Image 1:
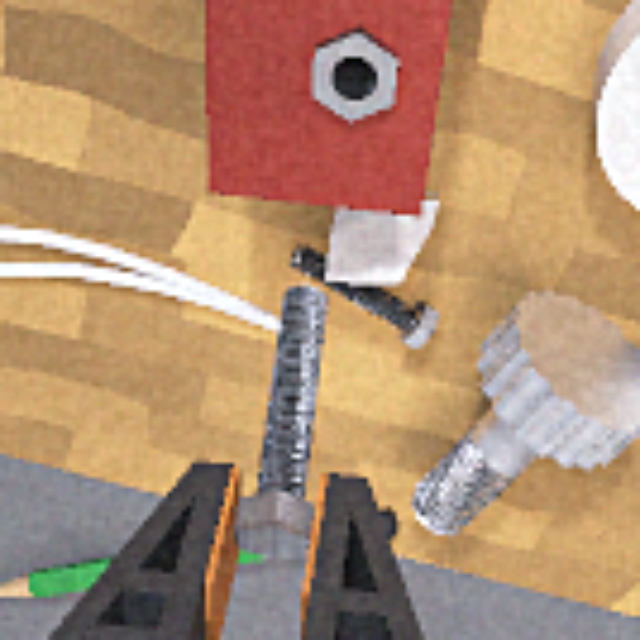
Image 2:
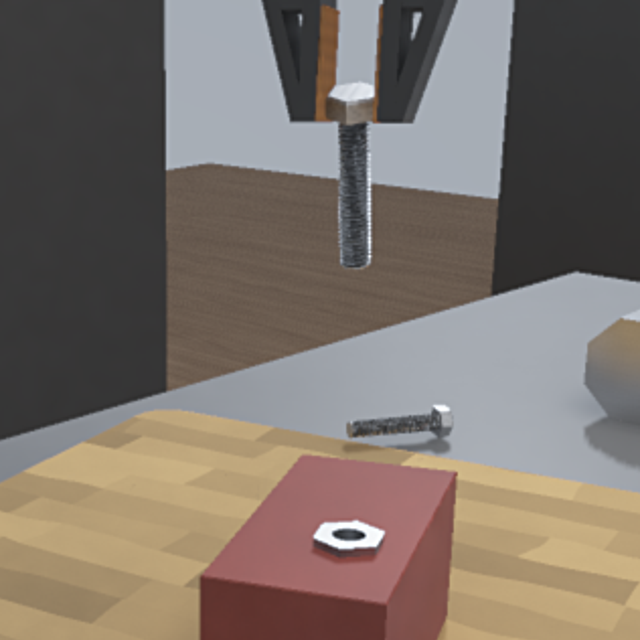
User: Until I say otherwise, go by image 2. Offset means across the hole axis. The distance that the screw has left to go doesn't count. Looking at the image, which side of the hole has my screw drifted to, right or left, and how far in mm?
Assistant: Left, 1.1 mm

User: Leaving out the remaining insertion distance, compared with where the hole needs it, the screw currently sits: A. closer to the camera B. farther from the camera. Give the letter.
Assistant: B

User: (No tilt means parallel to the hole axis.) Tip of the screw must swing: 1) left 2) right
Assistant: 1

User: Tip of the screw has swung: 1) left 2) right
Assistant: 2

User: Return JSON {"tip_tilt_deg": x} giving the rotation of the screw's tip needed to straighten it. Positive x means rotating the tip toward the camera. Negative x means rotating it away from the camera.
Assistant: {"tip_tilt_deg": 15}
